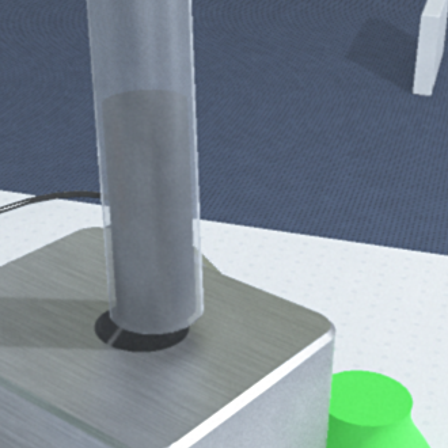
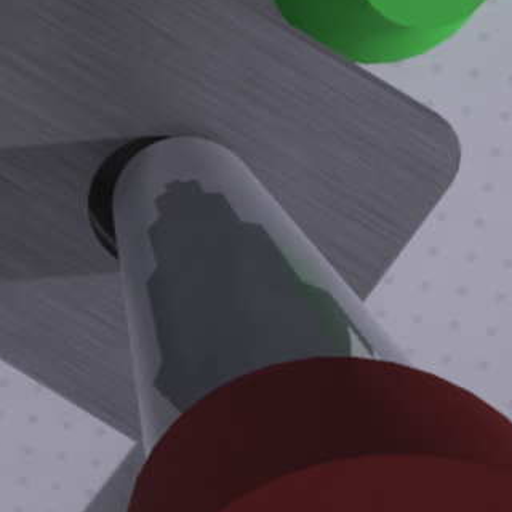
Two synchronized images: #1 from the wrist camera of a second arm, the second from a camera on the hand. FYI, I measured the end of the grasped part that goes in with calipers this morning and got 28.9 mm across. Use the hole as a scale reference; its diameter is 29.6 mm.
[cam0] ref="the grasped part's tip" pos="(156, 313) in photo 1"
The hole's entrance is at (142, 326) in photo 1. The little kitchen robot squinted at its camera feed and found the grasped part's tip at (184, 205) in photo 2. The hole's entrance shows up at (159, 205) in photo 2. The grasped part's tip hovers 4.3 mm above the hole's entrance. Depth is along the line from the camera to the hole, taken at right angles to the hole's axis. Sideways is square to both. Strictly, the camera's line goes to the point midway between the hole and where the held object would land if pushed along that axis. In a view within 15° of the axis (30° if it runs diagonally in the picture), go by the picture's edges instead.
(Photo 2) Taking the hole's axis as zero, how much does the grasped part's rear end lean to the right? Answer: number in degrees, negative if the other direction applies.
-2
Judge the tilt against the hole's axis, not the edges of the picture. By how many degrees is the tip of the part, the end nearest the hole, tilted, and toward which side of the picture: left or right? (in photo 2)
2° to the right
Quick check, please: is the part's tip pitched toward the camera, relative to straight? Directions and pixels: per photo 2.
No
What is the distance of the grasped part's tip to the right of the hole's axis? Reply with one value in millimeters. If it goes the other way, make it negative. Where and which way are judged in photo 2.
4.4
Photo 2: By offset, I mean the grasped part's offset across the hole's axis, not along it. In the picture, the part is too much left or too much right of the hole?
Too much right
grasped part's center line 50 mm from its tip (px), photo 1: (148, 161)
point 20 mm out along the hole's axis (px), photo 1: (142, 269)
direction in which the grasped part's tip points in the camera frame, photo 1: [0.04, 0.93, 0.35]
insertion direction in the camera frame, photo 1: [-0.03, 0.92, 0.40]
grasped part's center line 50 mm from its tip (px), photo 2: (224, 294)
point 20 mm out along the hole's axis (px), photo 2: (175, 237)
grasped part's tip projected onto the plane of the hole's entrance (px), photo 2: (180, 199)
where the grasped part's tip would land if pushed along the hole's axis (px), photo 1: (156, 325)
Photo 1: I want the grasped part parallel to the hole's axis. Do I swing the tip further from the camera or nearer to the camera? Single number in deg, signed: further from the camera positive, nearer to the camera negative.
3
